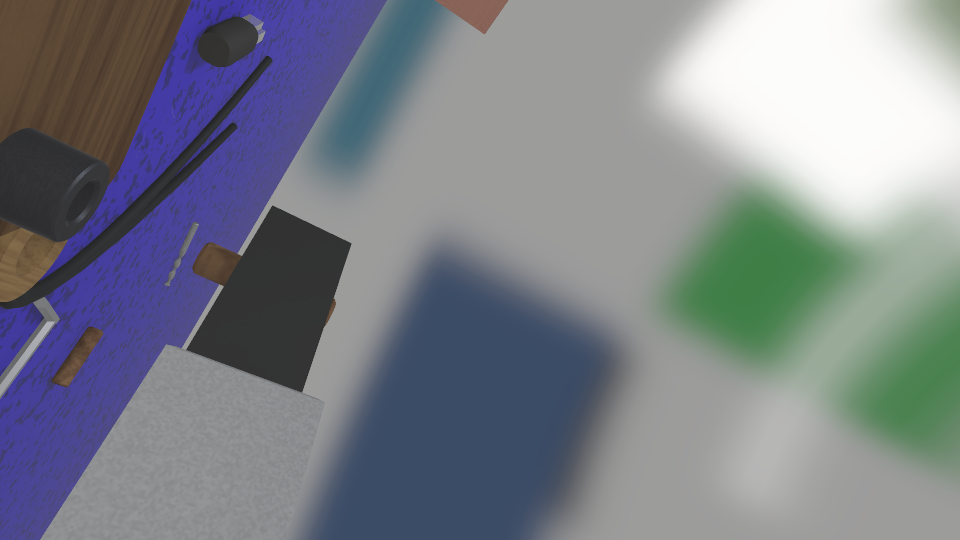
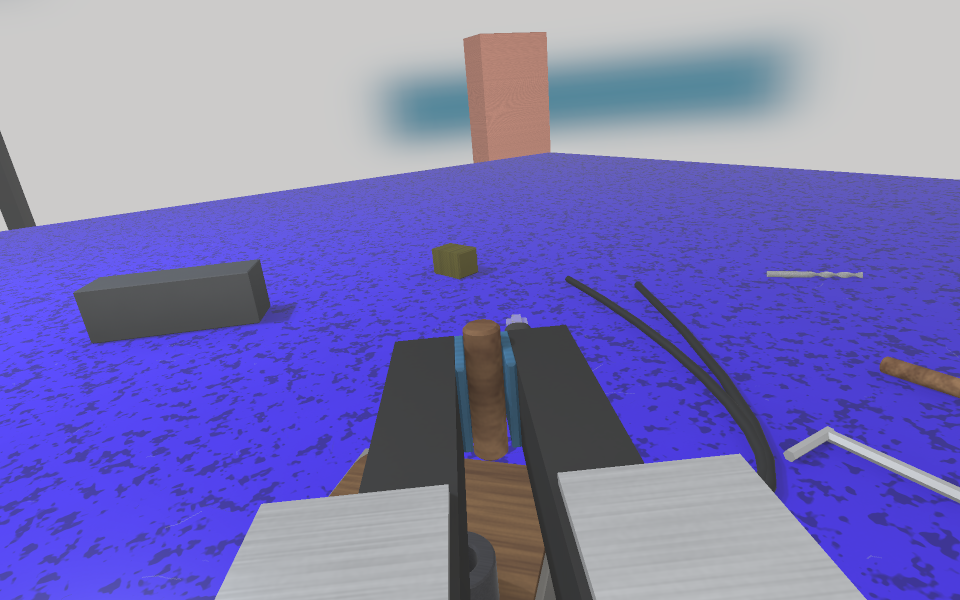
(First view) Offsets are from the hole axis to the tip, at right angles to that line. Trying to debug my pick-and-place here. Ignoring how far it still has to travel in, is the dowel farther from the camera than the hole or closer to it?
Farther
